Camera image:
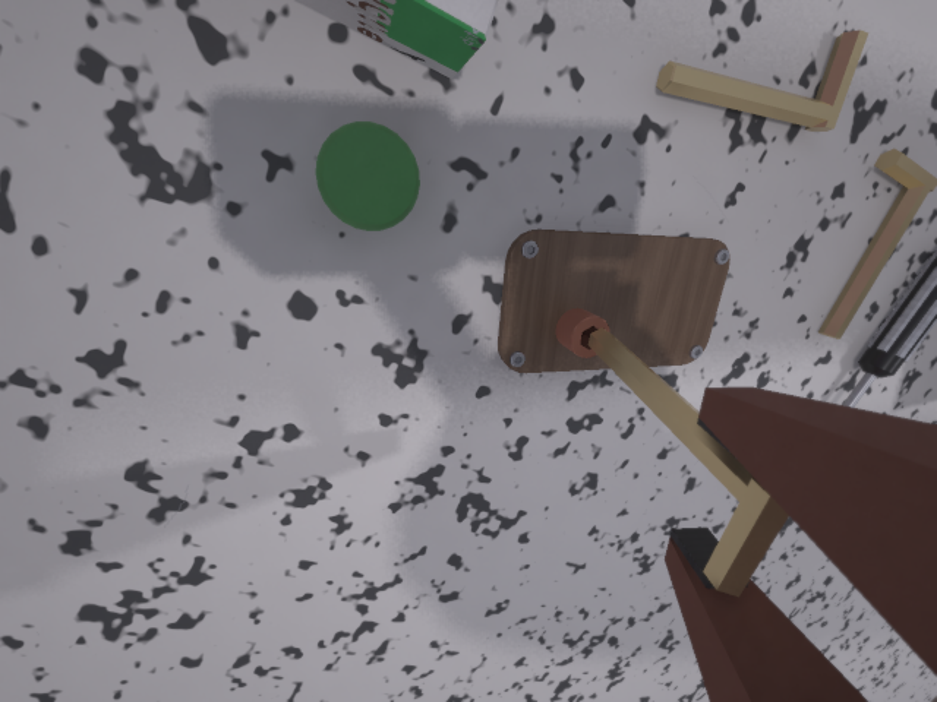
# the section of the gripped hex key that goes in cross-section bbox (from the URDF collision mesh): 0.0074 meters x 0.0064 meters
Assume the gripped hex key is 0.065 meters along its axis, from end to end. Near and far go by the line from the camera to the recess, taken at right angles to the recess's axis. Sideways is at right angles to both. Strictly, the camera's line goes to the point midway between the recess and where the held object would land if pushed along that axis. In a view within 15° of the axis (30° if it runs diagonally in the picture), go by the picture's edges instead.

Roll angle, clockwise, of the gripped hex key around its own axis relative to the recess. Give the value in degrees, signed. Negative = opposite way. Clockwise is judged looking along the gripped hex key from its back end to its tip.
-3
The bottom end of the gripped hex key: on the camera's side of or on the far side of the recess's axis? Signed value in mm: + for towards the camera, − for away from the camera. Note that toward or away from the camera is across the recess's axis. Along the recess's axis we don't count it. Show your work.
Tip at x=598, y=338, recess at x=591, y=337
Gap along the axis ≈ 0.6 mm
Pushed straight in, it lands at x=597, y=337
Its miss has a component of 5.2 px away from the camera
Scale that way ≈ 2.75 px/mm
Offset = 5.2 / 2.75 = 1.9 mm
So: -1.9
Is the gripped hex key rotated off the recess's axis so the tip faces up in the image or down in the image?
Up
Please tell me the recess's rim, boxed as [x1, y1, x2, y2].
[580, 326, 601, 349]
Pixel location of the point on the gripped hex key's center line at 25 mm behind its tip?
x=646, y=384
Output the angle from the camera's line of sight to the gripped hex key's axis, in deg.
40
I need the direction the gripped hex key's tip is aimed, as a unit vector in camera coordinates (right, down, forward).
[-0.19, -0.48, 0.86]
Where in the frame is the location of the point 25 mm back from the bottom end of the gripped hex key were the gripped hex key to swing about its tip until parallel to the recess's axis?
x=655, y=371
